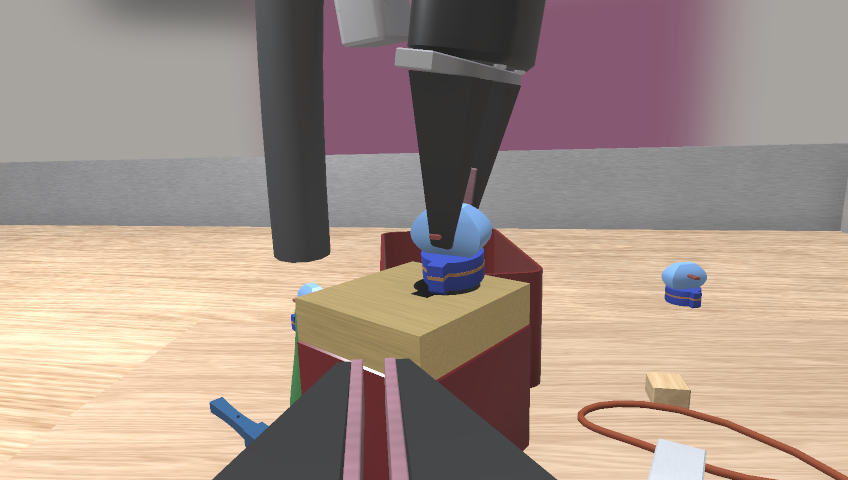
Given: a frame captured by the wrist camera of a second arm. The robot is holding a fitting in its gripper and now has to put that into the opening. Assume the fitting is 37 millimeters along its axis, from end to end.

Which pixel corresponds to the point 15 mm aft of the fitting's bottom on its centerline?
[452, 249]
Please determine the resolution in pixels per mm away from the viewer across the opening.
0.6
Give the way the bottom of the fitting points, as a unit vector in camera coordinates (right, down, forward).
[0.07, 0.94, 0.33]
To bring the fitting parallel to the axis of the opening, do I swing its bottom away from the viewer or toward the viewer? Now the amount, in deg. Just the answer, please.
Toward, 8°
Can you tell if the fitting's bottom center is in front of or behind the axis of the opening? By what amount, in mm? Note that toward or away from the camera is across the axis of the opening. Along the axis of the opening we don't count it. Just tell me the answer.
Behind, 2.0 mm
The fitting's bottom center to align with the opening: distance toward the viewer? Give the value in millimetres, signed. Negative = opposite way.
2.0
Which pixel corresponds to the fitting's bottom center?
[453, 278]
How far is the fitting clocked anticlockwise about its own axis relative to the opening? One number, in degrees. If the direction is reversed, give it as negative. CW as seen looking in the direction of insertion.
13
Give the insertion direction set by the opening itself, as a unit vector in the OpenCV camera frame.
[0.03, 0.98, 0.20]
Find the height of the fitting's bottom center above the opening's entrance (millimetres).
2.8 mm
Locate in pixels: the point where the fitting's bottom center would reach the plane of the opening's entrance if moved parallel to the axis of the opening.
[454, 283]
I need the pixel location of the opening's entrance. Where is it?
[446, 284]
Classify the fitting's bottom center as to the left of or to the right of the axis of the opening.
Right
